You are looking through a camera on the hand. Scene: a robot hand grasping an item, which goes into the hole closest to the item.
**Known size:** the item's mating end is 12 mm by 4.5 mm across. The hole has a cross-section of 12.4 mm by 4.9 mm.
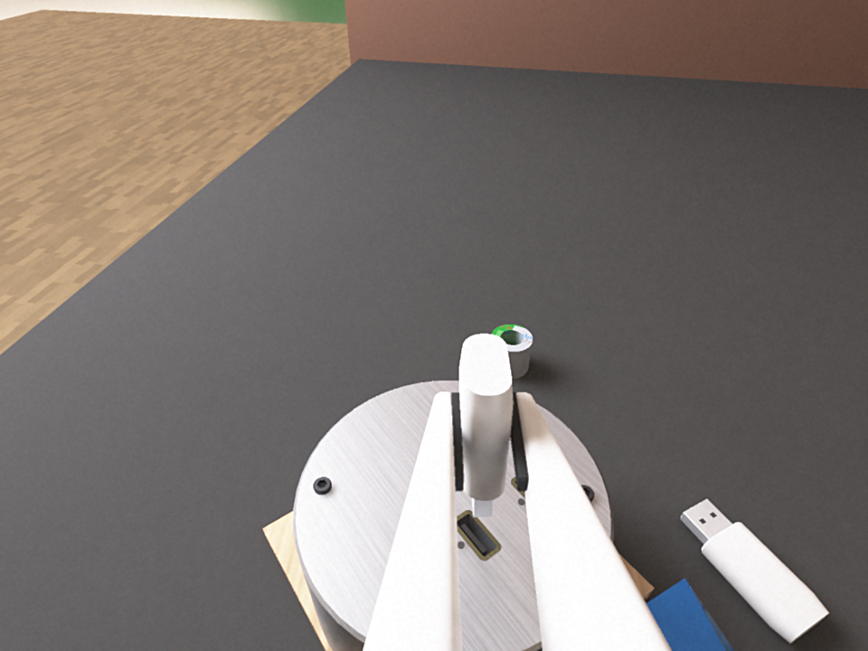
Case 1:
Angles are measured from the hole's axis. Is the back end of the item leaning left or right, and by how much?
Left, 1.8°
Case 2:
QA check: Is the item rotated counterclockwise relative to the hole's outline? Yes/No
No
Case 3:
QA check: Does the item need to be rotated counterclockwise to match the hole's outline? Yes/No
Yes
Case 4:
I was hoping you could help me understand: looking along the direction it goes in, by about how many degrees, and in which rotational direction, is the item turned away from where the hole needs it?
36.1° clockwise
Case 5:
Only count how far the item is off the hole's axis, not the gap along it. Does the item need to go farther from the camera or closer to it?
Farther from the camera, by 1.6 mm.
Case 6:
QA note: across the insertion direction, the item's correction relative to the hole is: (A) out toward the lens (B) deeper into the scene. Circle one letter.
B
